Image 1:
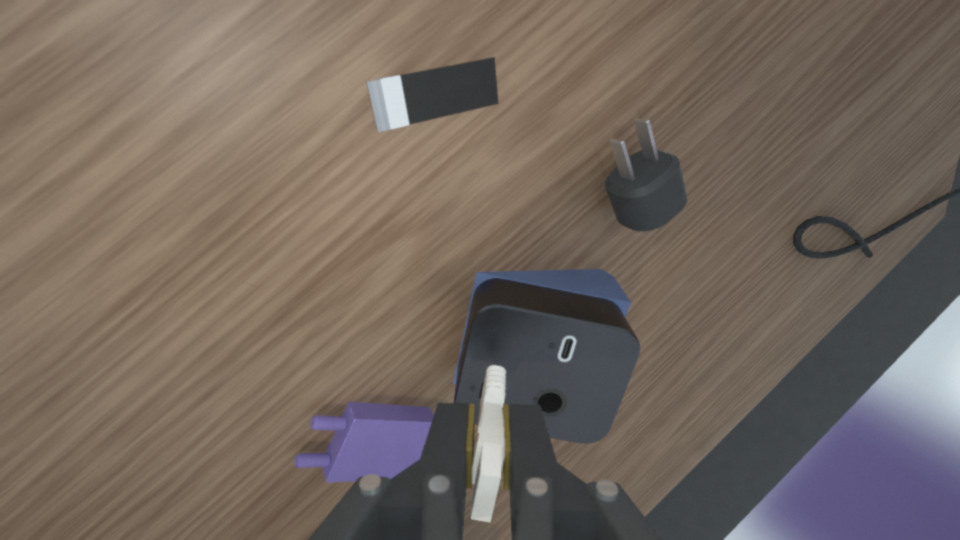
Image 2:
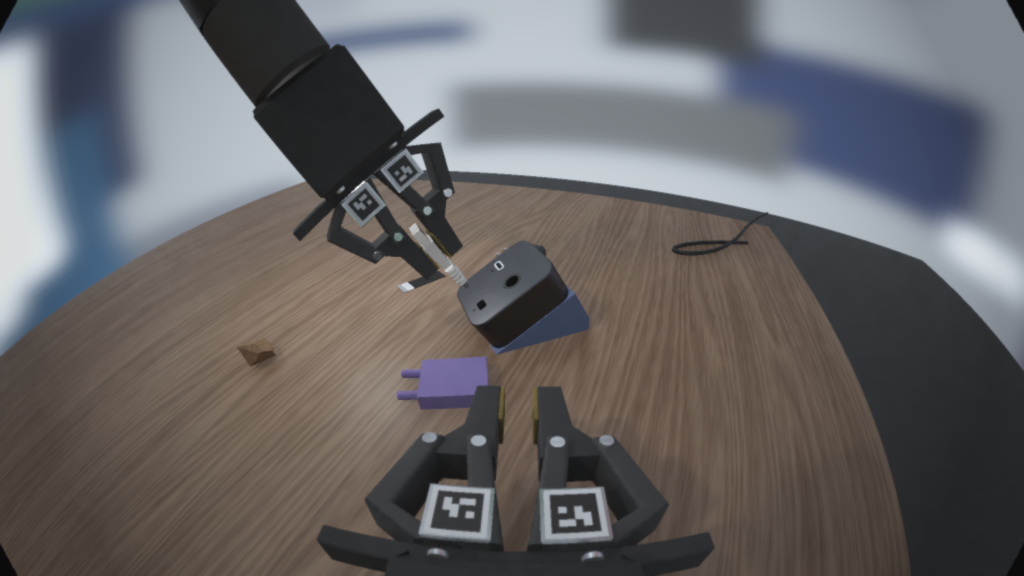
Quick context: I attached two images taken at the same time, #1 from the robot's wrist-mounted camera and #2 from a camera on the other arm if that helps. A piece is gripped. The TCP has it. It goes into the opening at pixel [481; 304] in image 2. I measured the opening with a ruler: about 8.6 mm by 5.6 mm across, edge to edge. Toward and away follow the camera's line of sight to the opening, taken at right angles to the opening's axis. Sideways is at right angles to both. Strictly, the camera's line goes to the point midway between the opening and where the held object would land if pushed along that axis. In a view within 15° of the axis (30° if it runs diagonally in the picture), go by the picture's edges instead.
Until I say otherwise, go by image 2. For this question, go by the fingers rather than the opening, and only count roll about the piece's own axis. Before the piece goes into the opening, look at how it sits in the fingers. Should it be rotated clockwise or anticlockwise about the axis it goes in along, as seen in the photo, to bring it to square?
It should be rotated anticlockwise.
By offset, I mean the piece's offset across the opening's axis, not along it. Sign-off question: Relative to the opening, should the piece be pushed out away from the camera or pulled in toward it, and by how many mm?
In toward the camera, 13.2 mm
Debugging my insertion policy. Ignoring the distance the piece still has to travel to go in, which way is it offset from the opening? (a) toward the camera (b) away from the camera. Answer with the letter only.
b
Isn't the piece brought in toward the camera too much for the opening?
No
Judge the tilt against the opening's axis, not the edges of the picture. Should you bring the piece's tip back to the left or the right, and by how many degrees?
The left, 2°
